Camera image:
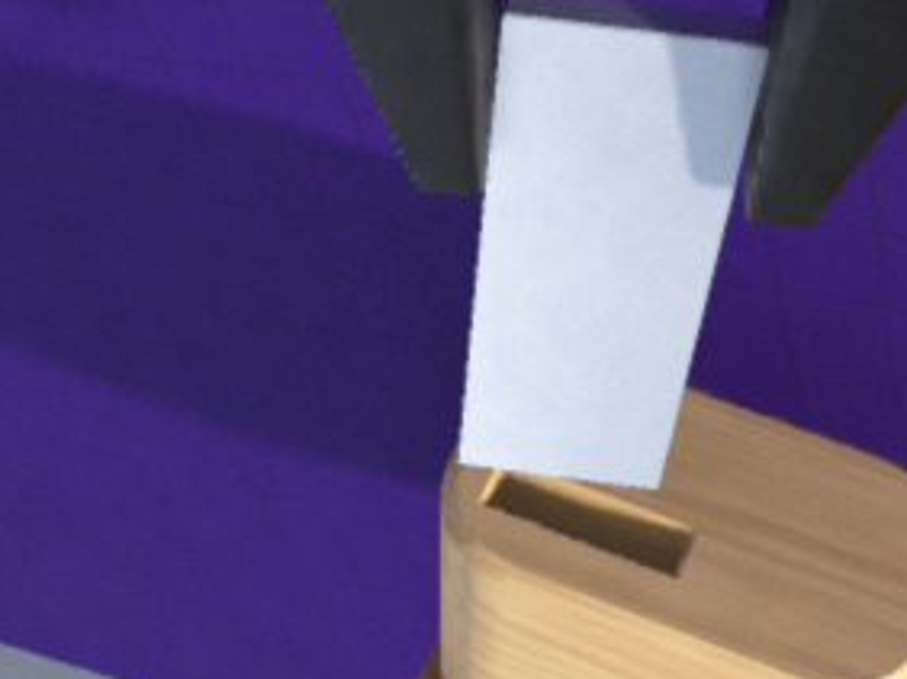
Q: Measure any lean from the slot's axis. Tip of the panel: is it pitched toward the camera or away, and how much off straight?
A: Toward, 4°
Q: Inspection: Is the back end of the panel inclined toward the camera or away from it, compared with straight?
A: The back end is inclined 4° away from the camera.
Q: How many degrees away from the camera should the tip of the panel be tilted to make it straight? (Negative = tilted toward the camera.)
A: 4°
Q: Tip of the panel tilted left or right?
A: Left
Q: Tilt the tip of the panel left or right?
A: Right
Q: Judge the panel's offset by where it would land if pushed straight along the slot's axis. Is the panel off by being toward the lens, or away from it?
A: Toward the lens, 3.5 mm.
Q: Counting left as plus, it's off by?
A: 3.3 mm
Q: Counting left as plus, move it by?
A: -3.3 mm
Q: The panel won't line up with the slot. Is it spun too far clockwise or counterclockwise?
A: It's spun 16° too far counterclockwise.
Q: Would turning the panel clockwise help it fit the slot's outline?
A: Yes.
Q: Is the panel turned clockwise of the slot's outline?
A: No.
